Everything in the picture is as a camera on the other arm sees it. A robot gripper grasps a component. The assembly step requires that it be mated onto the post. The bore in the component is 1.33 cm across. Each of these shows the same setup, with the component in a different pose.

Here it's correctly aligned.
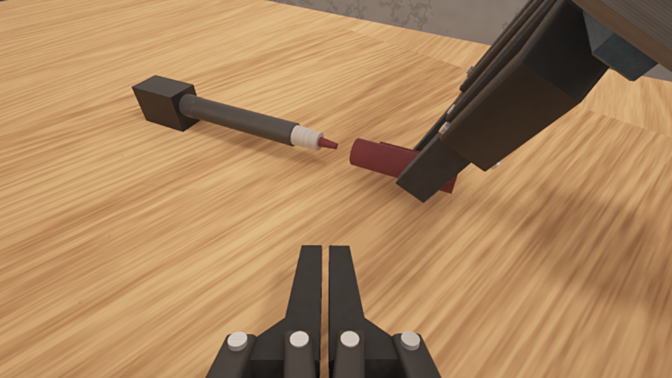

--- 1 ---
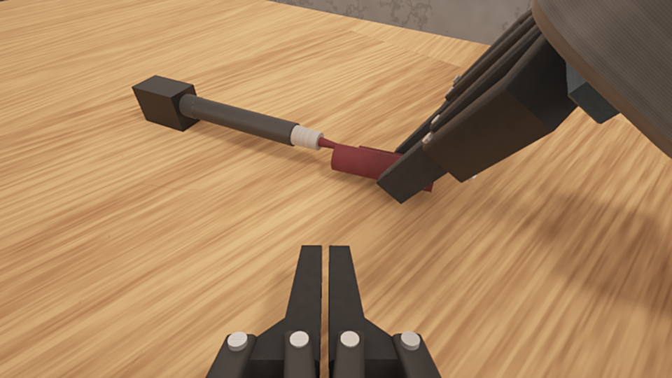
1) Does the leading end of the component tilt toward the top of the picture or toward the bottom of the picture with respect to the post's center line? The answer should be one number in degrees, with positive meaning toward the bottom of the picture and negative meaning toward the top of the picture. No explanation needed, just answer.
4
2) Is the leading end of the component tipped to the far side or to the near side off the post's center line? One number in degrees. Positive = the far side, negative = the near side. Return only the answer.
-4
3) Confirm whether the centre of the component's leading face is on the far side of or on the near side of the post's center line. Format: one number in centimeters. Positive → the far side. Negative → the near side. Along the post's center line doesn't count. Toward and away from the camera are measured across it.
0.01
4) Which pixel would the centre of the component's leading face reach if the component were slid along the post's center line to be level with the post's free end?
(333, 156)

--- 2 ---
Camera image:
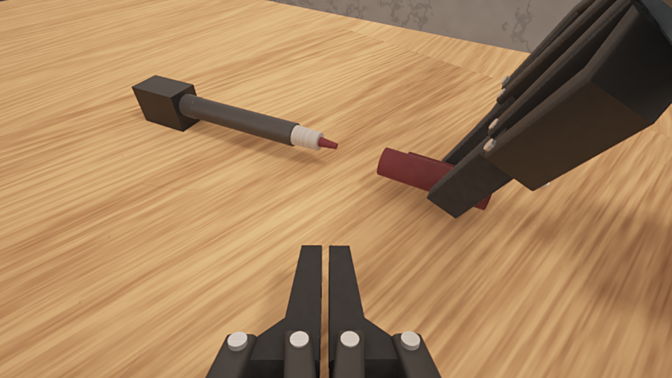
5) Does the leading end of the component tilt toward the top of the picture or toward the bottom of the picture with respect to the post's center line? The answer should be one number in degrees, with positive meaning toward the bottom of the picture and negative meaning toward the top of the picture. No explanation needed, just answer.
-2
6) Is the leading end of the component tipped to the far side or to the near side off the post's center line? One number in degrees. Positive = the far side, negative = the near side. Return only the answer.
-1
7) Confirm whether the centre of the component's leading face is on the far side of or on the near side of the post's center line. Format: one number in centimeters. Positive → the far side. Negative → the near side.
-0.25
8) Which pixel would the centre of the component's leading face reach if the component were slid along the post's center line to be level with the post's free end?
(334, 147)

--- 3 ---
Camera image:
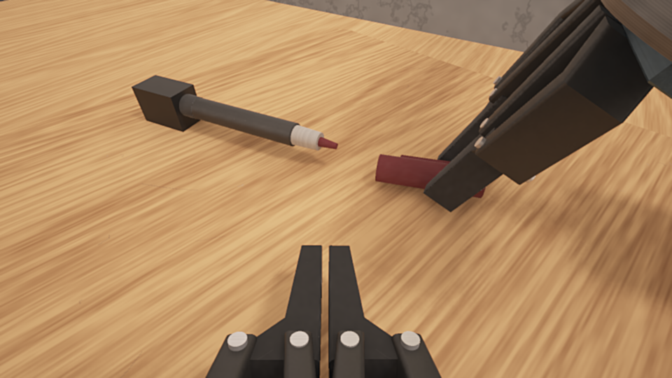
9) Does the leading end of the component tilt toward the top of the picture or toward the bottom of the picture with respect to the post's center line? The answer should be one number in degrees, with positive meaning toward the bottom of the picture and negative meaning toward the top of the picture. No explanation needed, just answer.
7
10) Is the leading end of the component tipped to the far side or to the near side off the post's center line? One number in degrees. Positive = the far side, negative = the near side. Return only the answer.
-8
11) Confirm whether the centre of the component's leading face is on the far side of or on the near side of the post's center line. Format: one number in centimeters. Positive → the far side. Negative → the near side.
0.41
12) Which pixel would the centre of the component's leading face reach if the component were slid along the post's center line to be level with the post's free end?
(336, 155)

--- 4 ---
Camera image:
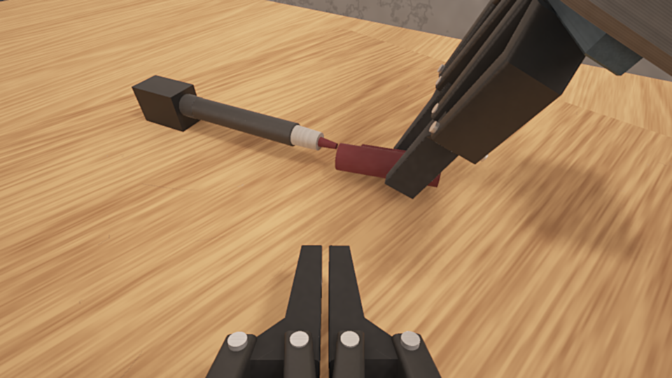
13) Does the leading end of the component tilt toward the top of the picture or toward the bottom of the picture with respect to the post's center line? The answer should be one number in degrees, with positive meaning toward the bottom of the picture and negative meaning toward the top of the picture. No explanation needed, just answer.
6
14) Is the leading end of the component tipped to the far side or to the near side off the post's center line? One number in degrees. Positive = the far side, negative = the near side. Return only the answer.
-8
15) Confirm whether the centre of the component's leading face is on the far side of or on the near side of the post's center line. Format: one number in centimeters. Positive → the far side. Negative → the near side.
-0.12
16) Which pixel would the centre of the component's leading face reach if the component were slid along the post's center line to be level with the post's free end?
(333, 155)

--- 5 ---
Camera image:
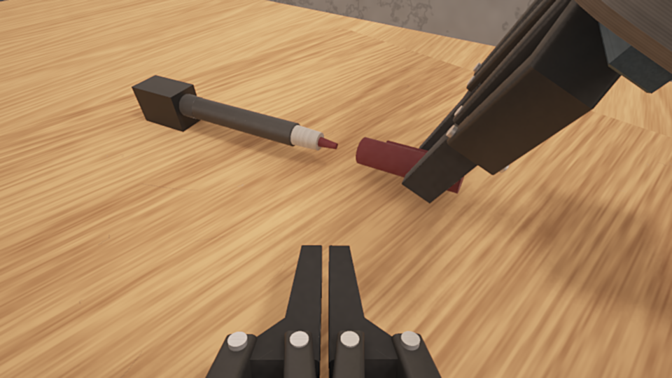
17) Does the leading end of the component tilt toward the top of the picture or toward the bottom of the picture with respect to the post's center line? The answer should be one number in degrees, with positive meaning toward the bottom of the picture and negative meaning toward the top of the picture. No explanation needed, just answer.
-1
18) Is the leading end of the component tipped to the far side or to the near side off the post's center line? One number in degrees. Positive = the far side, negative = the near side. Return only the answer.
4
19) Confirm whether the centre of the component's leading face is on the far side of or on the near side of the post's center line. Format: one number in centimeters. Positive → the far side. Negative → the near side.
0.25
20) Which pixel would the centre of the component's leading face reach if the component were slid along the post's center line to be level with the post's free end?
(338, 144)

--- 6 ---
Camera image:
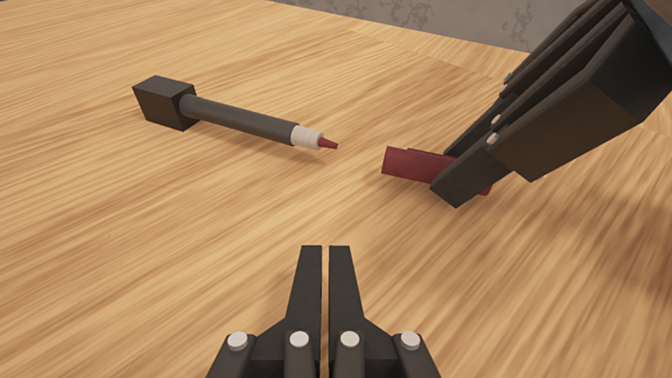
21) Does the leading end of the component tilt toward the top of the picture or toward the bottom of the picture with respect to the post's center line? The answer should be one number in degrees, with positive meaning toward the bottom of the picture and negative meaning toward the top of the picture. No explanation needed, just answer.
3
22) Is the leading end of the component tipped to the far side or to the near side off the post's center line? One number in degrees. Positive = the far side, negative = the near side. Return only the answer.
-14
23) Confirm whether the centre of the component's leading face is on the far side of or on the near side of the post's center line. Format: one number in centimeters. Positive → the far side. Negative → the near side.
-0.02
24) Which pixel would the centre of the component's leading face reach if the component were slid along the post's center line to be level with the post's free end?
(336, 146)
